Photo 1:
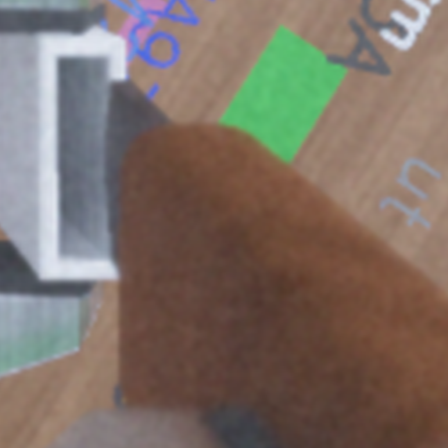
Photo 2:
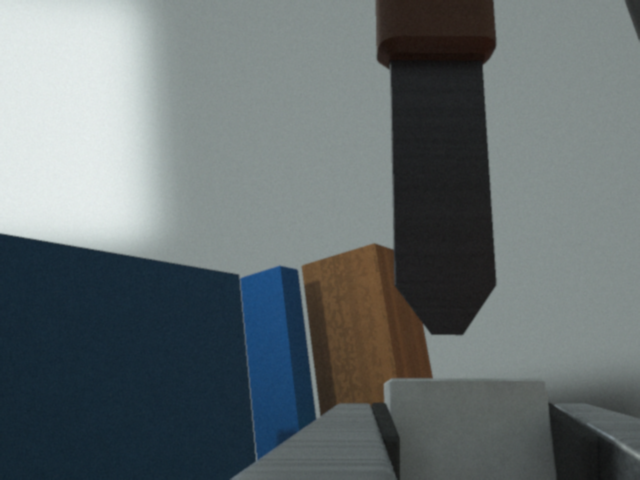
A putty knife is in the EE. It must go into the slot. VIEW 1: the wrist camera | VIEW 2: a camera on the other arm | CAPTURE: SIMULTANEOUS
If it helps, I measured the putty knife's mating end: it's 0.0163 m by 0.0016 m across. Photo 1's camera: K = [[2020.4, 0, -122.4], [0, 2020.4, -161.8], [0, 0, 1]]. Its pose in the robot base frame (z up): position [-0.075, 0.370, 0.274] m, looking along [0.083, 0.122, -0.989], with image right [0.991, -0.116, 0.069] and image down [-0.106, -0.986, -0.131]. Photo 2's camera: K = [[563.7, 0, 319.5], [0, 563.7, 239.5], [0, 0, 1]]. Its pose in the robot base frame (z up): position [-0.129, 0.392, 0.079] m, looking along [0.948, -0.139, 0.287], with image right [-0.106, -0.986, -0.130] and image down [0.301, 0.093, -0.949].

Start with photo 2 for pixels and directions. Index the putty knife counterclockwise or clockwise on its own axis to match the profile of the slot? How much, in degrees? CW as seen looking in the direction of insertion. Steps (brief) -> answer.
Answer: Across its tip, its midline runs from (431, 334) to (462, 335)
Matched to the slot, that would run from (431, 334) to (462, 335)
So it's rolled about 0°
Final answer: 0°
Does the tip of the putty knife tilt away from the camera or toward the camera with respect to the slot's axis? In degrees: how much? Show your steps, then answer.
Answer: Tip at (447, 335)
50 mm back along its center line: (435, 53)
If it were straight, that would be at (428, 66)
The difference has a component of 13.6 px toward the camera
At about 3.26 px/mm, that's 13.6 / 3.26 = 4.2 mm
Its back end leans asin(4.2 / 50) = 5° that way, so its tip points away from the camera
Final answer: Away, 5°
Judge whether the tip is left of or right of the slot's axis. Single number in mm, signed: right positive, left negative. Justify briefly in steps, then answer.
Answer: Tip at (447, 335), slot at (461, 380)
Gap along the axis ≈ 7.1 mm
Pushed straight in, it lands at (450, 380)
Its miss has a component of 10.7 px left
Scale that way ≈ 6.62 px/mm
Offset = 10.7 / 6.62 = 1.6 mm
Final answer: -1.6
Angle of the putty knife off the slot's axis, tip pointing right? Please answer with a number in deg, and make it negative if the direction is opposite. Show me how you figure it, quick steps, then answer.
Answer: Tip at (447, 335)
50 mm back along its center line: (435, 53)
If it were straight, that would be at (428, 66)
The difference has a component of 7.6 px right
At about 5.6 px/mm, that's 7.6 / 5.6 = 1.4 mm
Its back end leans asin(1.4 / 50) = 2° that way, so its tip points left
Final answer: -2
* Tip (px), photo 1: (109, 156)
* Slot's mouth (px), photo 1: (83, 159)
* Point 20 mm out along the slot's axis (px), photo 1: (127, 196)
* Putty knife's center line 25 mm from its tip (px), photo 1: (145, 207)
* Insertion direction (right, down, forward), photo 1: [-0.09, 0.00, 1.00]
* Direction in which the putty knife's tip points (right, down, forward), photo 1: [0.00, -0.01, 1.00]
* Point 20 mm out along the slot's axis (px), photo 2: (451, 255)
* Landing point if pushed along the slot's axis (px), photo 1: (93, 144)
